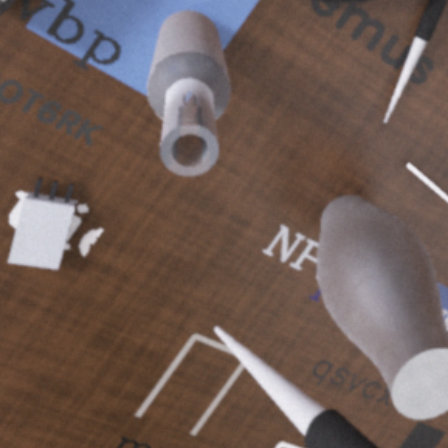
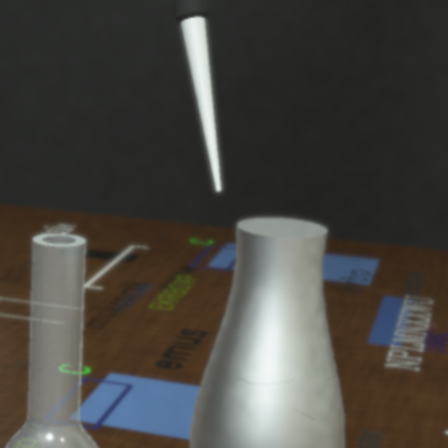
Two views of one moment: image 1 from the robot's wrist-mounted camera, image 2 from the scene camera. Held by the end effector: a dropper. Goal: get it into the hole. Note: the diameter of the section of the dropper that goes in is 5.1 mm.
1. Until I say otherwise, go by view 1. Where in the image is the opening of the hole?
(189, 150)
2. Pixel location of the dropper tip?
(216, 328)
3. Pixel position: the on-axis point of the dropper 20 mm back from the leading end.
(265, 375)
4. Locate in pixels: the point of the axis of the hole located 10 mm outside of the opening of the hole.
(189, 168)
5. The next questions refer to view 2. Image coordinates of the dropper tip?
(218, 191)
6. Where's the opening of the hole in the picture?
(59, 239)
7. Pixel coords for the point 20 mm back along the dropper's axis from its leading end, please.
(204, 100)
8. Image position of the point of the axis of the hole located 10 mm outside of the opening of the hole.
(60, 192)
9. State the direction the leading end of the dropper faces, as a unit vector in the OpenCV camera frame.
[0.12, 0.98, -0.16]
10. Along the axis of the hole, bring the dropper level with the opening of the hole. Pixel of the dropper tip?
(216, 229)
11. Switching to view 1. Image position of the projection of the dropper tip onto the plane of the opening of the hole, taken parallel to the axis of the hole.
(215, 306)
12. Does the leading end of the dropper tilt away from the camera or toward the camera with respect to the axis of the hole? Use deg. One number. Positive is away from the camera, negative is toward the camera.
3
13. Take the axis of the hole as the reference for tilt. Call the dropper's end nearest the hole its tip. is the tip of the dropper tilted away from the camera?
yes
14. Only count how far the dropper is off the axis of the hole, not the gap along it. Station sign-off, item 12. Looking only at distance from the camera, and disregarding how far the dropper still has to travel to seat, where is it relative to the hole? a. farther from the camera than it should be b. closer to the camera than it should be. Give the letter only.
a
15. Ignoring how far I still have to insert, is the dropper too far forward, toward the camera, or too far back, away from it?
It's too far back.
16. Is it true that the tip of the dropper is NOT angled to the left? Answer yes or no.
no
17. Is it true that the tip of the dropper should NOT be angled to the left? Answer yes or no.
yes
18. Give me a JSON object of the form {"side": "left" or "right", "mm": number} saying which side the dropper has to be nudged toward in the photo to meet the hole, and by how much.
{"side": "left", "mm": 3.7}
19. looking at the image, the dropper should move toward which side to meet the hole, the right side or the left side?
the left side
